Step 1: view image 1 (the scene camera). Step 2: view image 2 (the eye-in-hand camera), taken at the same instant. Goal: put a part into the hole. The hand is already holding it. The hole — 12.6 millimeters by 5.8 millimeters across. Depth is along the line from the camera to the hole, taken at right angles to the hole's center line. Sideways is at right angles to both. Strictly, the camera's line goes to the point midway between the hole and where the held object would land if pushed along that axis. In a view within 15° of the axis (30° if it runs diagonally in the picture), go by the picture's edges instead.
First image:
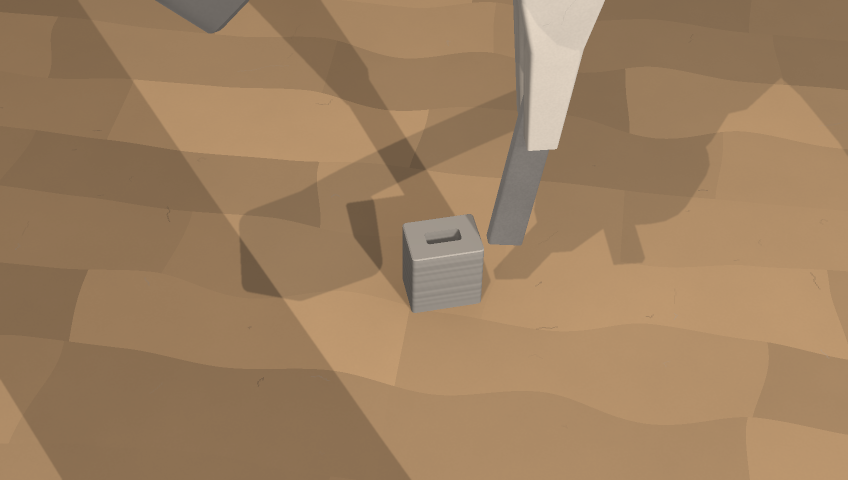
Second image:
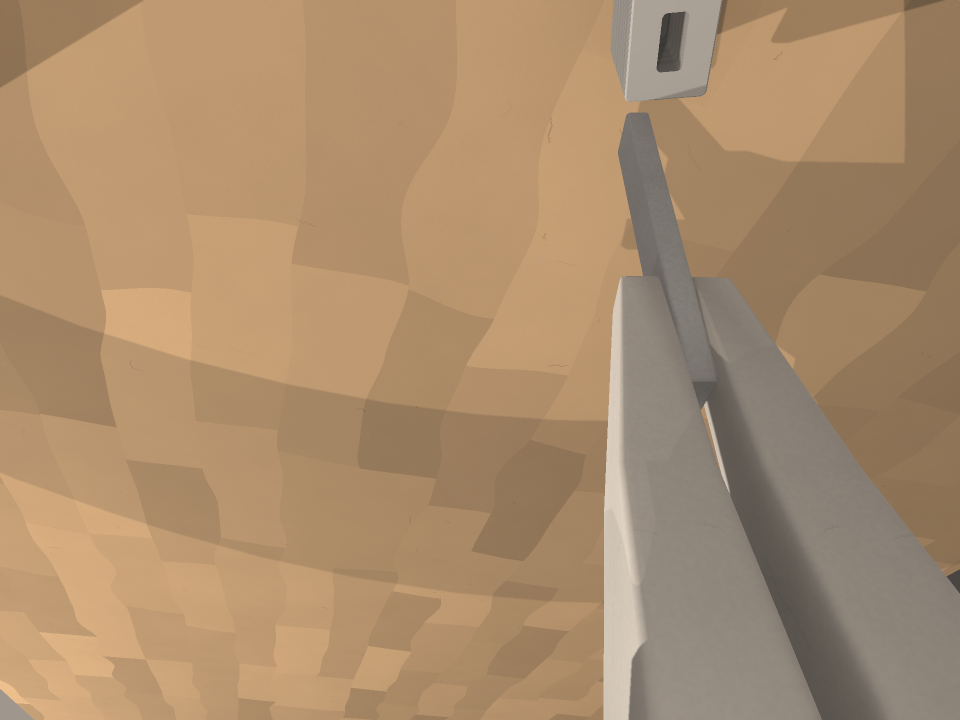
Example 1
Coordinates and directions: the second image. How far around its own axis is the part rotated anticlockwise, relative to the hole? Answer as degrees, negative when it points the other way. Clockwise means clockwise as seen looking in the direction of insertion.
-6
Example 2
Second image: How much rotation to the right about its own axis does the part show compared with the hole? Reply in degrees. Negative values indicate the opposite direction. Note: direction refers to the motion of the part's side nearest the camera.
6
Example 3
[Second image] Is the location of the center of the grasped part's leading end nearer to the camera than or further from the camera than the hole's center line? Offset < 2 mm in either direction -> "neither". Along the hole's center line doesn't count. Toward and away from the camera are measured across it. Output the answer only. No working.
Further
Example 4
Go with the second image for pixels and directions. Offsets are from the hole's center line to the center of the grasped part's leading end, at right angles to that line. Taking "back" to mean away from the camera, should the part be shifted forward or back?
forward
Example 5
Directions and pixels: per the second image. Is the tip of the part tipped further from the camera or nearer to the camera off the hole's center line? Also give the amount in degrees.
8° nearer
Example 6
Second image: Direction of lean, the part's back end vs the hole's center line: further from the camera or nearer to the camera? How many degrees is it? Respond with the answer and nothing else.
8° further
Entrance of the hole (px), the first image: [443, 236]
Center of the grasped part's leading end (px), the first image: [504, 240]
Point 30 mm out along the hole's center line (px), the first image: [445, 174]
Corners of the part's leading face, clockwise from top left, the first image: [487, 235], [518, 236], [520, 245], [489, 244]
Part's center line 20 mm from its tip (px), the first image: [515, 198]
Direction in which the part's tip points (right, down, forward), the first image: [-0.16, 0.72, 0.68]
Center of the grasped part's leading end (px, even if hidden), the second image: [632, 133]
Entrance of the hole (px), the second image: [672, 43]
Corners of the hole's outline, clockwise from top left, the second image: [662, 13], [690, 11], [681, 70], [655, 72]
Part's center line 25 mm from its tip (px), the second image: [649, 204]
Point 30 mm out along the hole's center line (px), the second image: [702, 106]
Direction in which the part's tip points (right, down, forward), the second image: [-0.01, -0.83, 0.56]
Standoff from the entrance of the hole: 1 mm
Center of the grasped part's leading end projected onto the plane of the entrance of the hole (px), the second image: [631, 131]
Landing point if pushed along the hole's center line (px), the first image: [503, 242]
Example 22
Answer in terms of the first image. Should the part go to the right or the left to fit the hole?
It should go to the left.
